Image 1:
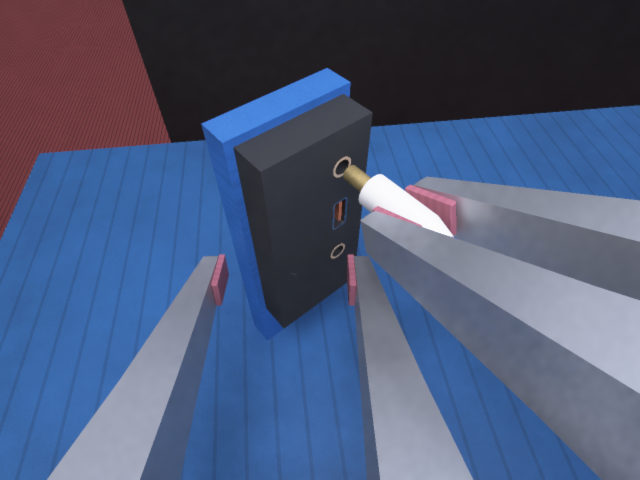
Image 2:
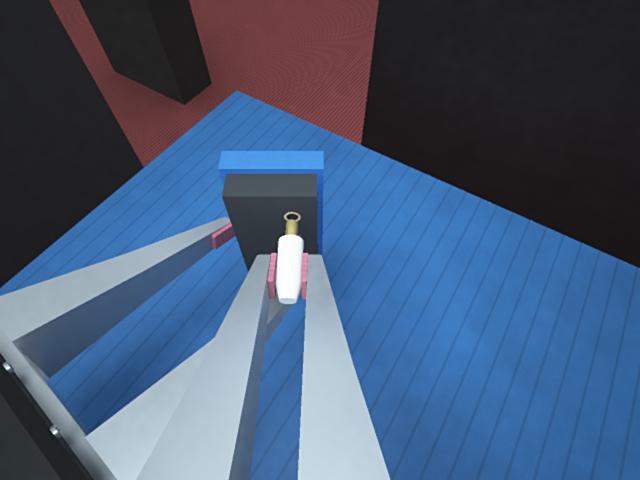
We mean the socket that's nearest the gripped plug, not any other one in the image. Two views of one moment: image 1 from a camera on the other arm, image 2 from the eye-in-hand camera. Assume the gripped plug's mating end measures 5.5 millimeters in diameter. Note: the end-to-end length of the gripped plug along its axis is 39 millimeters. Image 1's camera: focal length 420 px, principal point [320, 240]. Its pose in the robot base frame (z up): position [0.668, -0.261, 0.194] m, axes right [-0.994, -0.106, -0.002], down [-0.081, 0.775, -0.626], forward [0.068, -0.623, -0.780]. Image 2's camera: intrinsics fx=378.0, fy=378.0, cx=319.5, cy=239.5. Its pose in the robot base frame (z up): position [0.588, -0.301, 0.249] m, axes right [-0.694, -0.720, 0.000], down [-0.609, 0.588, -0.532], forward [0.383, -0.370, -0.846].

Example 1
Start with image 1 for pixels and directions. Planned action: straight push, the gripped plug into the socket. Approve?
Yes. It's lined up and straight, so push it straight in.
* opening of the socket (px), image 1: [342, 167]
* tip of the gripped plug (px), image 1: [347, 171]
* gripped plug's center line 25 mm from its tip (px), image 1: [405, 216]
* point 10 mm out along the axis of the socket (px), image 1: [363, 183]
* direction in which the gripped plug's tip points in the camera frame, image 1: [-0.64, -0.60, 0.48]
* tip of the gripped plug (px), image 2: [292, 221]
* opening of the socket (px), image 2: [292, 217]
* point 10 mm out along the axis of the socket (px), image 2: [291, 234]
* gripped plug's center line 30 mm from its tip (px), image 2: [289, 279]
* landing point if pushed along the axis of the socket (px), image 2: [292, 216]
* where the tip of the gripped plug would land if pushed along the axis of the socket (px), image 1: [342, 166]
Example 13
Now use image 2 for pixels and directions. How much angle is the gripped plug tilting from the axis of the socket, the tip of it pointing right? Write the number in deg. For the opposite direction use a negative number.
0
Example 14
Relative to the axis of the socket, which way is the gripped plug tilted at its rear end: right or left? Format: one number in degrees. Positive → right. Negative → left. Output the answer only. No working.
0
